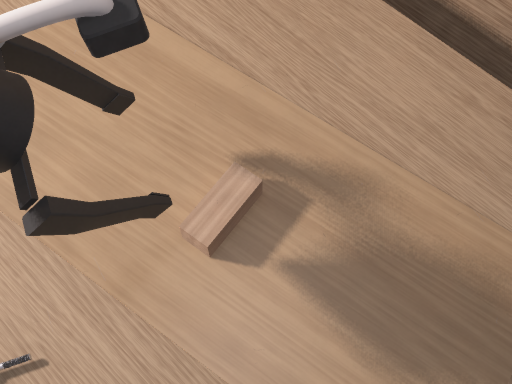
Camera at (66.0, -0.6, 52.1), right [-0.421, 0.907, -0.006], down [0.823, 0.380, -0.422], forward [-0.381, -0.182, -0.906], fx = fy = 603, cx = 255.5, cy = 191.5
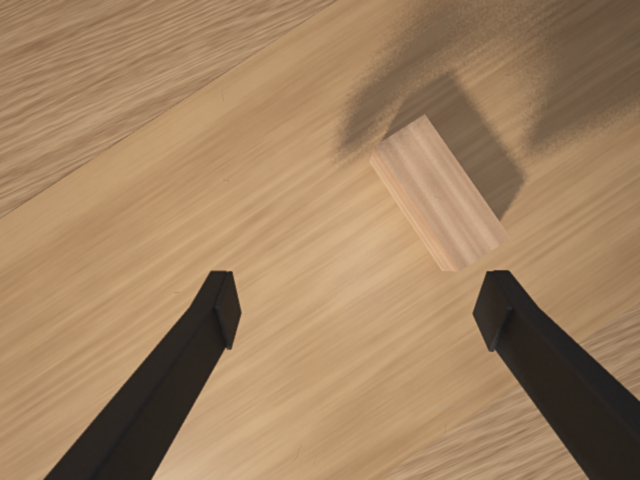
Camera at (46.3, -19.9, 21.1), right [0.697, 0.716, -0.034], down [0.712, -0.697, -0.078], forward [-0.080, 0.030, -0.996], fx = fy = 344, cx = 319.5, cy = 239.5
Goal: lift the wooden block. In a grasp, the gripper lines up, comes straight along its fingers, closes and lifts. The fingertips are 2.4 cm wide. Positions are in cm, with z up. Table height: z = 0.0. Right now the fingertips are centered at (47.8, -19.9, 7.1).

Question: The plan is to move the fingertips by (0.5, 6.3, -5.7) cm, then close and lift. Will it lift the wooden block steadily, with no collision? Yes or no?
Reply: Yes

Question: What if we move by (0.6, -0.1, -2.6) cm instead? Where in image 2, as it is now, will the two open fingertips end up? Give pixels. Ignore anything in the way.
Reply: (258, 298) and (462, 299)

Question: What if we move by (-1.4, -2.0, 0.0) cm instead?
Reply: (180, 302) and (419, 302)
